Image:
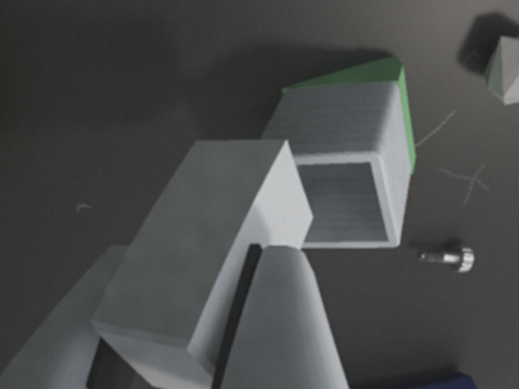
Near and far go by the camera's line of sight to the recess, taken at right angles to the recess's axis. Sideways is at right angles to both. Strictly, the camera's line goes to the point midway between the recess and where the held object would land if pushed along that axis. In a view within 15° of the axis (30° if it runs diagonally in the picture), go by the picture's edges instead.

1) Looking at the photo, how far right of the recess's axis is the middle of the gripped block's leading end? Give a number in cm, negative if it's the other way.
-1.60
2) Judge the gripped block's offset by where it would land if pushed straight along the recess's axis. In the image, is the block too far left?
Yes
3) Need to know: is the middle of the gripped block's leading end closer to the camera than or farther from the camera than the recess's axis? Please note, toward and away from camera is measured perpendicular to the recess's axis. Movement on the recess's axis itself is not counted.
closer
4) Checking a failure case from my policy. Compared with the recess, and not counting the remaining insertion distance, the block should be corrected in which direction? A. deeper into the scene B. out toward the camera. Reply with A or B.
A
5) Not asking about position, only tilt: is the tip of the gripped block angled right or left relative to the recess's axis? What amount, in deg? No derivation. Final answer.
right, 4 deg
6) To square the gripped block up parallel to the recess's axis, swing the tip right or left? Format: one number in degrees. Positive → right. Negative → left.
-4
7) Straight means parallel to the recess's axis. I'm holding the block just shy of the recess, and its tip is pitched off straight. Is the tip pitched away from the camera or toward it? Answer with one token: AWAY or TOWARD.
TOWARD
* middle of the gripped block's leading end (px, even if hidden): (256, 176)
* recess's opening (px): (326, 206)
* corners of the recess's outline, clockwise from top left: (259, 166), (370, 161), (389, 242), (291, 242)
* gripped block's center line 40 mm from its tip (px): (172, 357)
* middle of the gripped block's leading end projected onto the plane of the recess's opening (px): (267, 152)
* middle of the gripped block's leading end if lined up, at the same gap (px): (319, 230)
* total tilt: 4 deg
